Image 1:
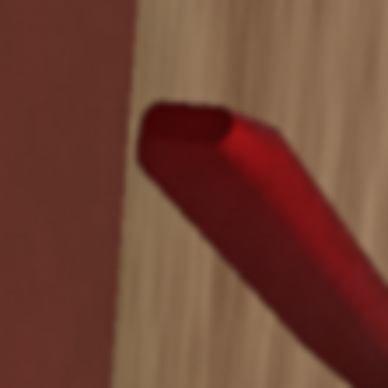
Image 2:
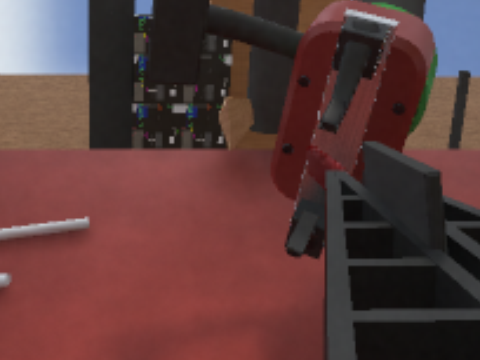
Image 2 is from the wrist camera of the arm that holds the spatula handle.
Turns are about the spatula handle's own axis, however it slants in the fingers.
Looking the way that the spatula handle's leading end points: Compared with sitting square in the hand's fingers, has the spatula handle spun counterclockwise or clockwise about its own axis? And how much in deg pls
Counterclockwise, 6°
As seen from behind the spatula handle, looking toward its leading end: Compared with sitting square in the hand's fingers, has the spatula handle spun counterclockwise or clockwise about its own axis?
Counterclockwise
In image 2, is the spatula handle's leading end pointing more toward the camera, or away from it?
Away
